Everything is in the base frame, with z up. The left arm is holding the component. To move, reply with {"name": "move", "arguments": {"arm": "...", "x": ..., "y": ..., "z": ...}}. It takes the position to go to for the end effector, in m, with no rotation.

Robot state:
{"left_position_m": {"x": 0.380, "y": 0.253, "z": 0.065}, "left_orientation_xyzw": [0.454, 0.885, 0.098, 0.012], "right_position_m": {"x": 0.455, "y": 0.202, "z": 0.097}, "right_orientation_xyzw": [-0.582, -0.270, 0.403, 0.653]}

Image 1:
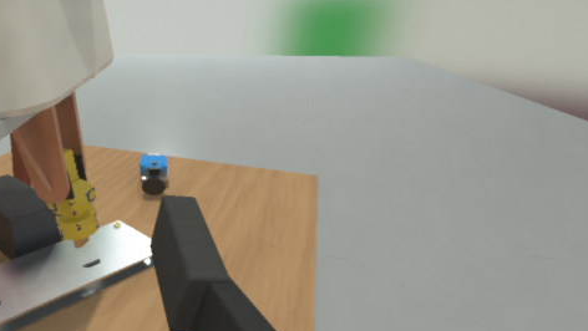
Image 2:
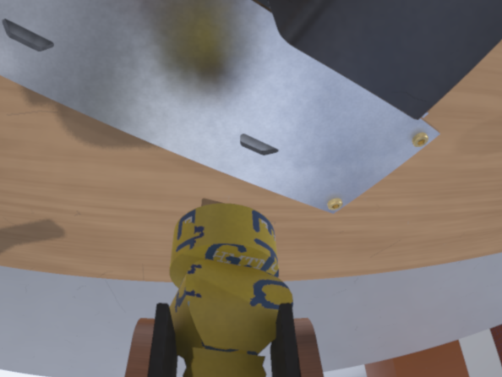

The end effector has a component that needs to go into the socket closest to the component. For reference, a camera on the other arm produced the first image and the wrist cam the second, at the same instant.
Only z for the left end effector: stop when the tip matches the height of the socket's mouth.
{"name": "move", "arguments": {"arm": "left", "x": 0.380, "y": 0.253, "z": 0.044}}
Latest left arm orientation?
[0.454, 0.885, 0.098, 0.012]
